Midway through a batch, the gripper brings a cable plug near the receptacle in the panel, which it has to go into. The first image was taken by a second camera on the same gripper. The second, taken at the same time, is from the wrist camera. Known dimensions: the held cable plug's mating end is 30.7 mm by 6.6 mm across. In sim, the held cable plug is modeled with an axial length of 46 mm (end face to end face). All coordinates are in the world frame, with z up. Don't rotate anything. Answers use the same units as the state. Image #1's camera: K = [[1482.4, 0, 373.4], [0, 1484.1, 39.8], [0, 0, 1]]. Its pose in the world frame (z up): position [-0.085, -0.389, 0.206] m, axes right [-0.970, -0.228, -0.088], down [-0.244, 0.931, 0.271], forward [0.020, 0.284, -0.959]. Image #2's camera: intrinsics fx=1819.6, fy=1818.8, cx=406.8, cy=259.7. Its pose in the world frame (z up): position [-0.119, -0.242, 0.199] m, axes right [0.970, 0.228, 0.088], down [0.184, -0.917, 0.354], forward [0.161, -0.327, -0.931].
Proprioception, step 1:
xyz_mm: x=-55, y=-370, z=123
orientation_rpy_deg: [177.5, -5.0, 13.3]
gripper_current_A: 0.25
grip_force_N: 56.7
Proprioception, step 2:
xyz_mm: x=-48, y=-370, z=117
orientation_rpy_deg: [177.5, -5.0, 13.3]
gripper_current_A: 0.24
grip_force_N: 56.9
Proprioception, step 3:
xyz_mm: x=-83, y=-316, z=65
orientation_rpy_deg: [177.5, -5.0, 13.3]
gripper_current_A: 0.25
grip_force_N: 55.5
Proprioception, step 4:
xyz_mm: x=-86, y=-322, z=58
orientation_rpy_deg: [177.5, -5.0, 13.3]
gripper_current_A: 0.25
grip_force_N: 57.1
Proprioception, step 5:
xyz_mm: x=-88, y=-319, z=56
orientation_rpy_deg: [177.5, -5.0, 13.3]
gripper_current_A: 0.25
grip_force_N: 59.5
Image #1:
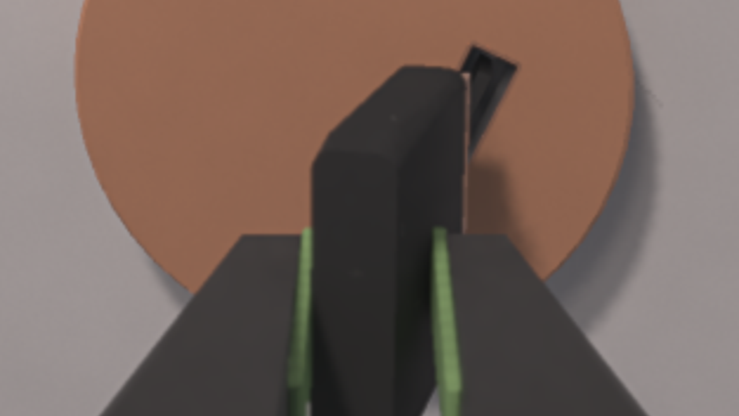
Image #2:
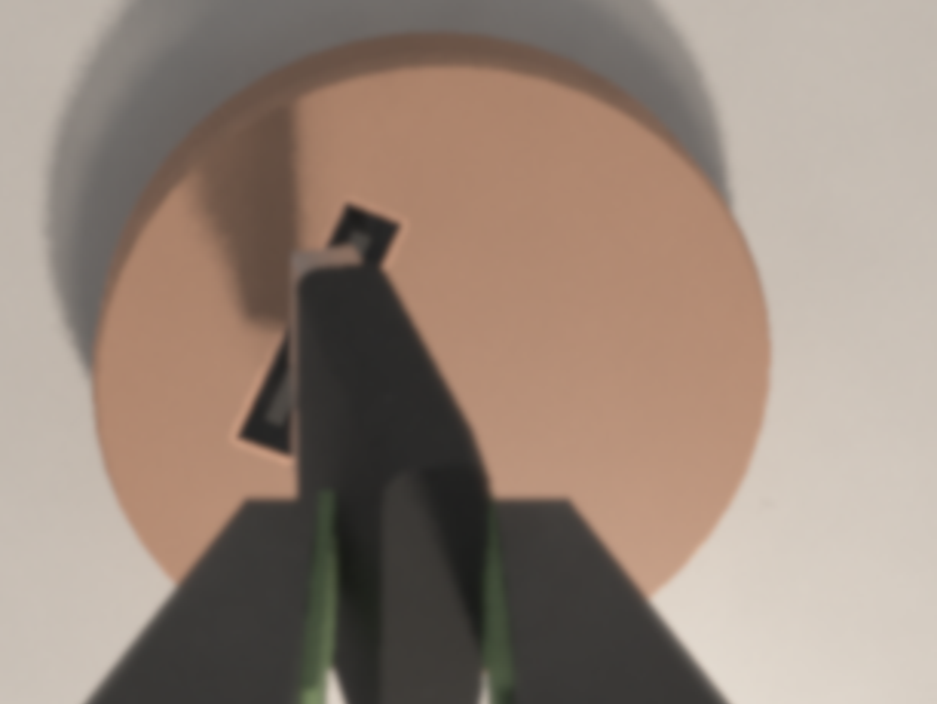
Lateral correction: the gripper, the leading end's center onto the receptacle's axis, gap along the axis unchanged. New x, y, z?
x=-88, y=-319, z=56
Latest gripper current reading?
0.25 A
